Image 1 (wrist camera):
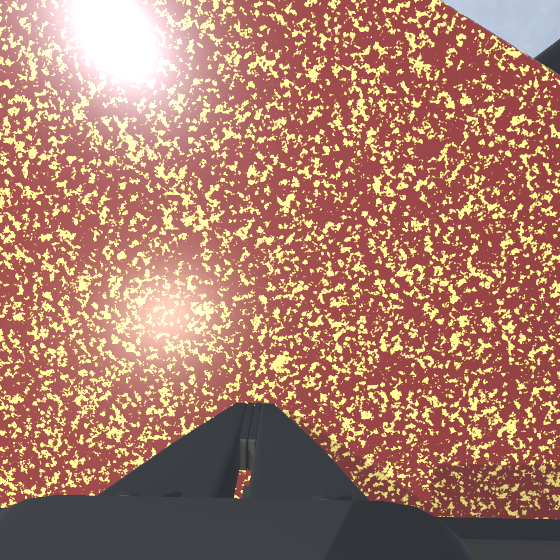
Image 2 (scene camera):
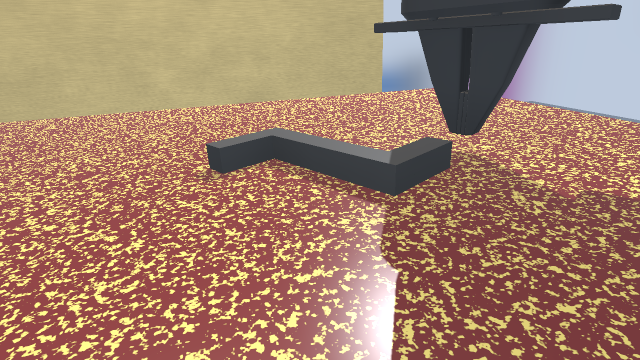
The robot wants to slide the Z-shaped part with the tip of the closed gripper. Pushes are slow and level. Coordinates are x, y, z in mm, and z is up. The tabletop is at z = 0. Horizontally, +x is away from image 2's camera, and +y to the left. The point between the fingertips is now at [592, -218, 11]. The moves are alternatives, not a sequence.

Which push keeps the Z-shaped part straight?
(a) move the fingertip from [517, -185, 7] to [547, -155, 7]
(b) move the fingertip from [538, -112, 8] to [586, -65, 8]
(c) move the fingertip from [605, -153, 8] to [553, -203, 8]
(a)

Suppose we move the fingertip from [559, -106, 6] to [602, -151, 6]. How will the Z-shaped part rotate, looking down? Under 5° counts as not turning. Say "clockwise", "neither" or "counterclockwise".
clockwise

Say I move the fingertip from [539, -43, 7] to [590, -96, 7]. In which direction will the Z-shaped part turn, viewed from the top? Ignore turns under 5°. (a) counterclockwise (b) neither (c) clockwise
c
